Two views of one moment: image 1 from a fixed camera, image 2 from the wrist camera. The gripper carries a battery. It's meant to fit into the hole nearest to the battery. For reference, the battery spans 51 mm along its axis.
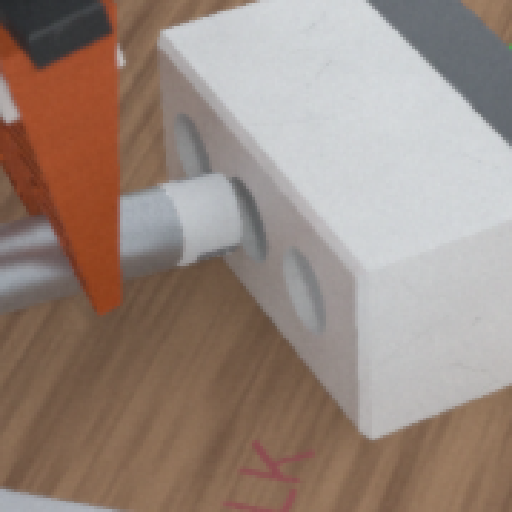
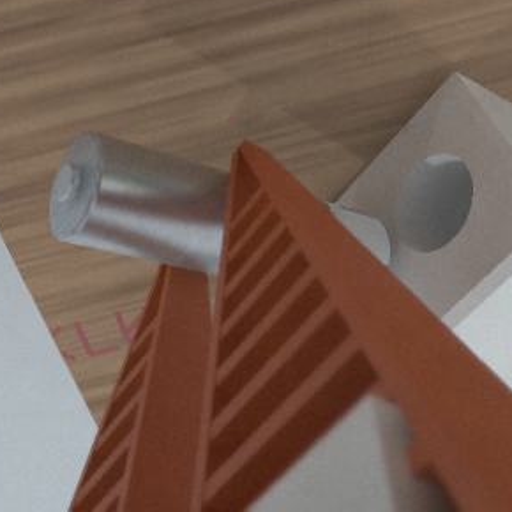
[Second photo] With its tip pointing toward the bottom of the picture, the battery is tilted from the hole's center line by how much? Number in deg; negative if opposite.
-5
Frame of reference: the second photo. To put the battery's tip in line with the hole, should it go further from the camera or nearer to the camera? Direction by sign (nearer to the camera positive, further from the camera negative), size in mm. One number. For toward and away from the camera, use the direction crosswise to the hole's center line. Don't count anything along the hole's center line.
-2
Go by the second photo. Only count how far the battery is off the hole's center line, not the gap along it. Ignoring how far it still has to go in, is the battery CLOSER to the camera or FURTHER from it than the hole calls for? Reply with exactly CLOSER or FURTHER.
CLOSER
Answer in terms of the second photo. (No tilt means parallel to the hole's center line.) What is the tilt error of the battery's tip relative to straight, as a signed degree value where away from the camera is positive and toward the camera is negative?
+4°
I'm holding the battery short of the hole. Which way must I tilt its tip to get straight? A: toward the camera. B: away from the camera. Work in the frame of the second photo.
A
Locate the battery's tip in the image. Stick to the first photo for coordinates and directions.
[224, 211]
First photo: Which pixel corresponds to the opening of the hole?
[247, 220]
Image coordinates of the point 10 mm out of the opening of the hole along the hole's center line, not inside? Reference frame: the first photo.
[192, 239]
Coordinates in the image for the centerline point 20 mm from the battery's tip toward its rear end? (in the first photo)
[116, 239]
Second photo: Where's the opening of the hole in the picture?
[343, 292]
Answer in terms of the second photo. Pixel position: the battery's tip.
[358, 258]
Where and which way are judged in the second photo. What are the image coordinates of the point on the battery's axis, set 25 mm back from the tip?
[232, 225]
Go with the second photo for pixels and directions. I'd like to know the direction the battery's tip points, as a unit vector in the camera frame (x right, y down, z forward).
[0.80, 0.30, 0.52]
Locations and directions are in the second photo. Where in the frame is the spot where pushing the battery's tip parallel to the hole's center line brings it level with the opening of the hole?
[364, 261]
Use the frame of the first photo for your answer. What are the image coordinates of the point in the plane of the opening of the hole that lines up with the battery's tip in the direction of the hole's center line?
[231, 208]
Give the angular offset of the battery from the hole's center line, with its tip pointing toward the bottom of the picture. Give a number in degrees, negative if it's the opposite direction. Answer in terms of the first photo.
+4
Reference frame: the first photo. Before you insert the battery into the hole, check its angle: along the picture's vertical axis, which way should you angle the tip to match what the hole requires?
Up
